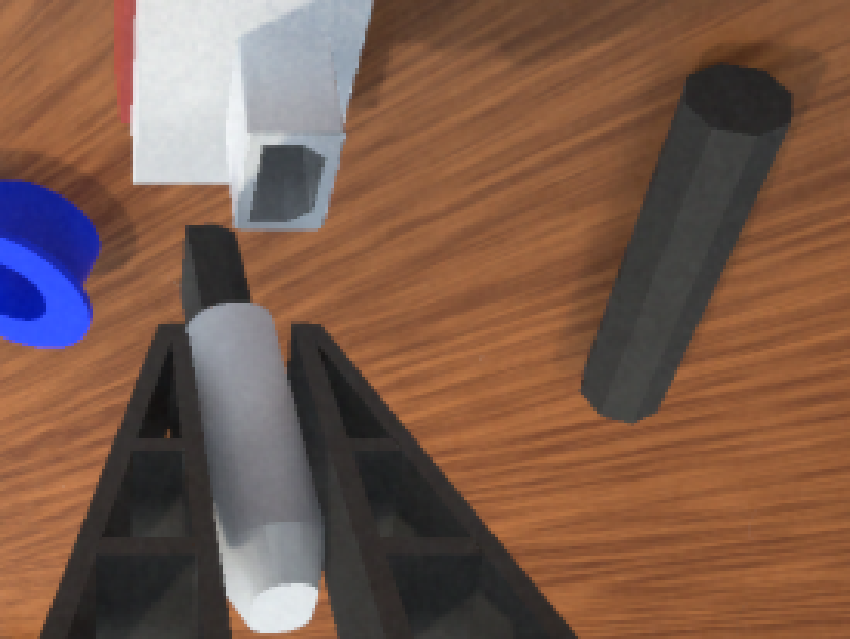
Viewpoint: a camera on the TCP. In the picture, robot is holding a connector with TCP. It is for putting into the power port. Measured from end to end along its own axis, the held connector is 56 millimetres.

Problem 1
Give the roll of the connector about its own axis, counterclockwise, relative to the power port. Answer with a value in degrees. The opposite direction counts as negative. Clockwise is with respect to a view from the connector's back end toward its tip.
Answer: 0.0

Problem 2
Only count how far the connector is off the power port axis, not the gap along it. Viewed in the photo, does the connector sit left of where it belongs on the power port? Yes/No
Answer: Yes

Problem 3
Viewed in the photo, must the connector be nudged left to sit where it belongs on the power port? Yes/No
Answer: No

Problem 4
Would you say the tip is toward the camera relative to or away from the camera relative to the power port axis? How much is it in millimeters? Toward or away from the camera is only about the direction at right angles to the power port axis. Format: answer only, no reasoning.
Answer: 13.8 mm away

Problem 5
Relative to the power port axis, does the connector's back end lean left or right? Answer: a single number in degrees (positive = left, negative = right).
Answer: -6.4

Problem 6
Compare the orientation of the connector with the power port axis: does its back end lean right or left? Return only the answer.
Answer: Right

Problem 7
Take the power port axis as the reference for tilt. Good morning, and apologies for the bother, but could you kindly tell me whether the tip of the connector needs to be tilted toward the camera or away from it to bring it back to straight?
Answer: Toward

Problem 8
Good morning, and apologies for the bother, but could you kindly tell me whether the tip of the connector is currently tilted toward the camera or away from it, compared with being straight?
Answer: Away
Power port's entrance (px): (287, 184)
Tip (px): (207, 258)
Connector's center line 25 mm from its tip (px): (237, 395)
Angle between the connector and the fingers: 22.7 deg
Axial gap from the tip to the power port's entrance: 1.9 mm
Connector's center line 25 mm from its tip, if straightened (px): (218, 404)
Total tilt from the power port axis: 7.4 deg
